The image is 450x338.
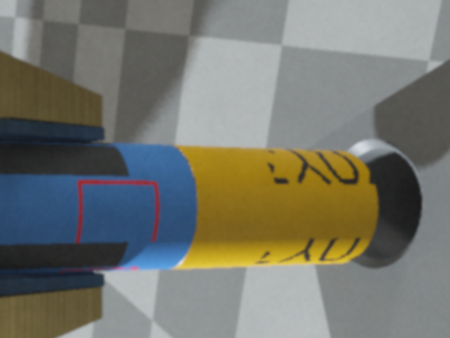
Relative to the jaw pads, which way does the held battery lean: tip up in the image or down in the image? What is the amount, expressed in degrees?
0°
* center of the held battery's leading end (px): [337, 206]
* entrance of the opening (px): [371, 203]
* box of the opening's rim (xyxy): [332, 147, 415, 259]
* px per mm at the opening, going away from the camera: 3.8
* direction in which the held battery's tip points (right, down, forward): [0.93, 0.00, 0.37]
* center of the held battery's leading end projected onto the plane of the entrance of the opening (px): [374, 206]
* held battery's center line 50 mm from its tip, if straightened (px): [90, 206]
